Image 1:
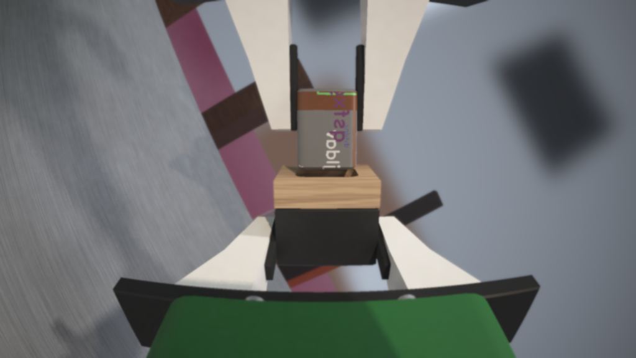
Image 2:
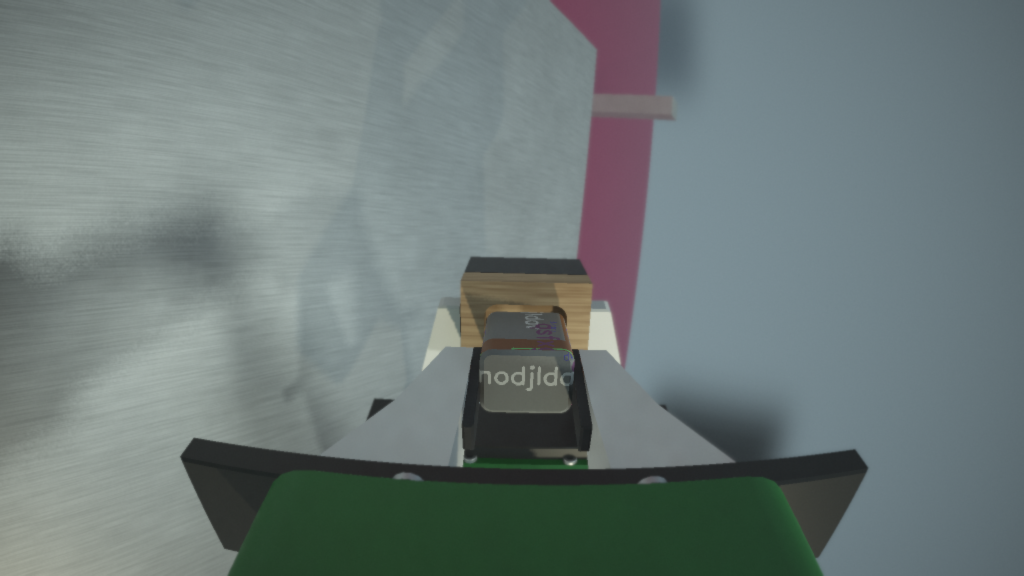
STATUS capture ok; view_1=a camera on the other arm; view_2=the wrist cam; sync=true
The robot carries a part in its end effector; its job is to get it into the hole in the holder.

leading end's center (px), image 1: [326, 165]
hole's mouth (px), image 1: [326, 171]
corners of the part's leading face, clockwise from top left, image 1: [301, 162], [350, 162], [353, 169], [299, 169]
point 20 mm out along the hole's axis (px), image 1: [326, 115]
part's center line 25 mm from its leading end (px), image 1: [326, 94]
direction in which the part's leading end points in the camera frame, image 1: [0.00, 0.98, 0.21]
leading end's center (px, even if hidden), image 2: [525, 338]
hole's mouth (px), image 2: [525, 335]
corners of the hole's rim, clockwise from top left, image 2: [484, 304], [567, 306], [564, 364], [483, 363]
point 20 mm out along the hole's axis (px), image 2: [526, 366]
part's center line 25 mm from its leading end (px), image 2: [526, 380]
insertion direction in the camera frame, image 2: [0.01, -0.26, 0.97]
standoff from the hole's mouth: 0.0022 m
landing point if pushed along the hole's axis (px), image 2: [525, 335]
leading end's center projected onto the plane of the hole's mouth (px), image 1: [326, 171]
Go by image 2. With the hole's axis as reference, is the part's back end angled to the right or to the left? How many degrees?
0°
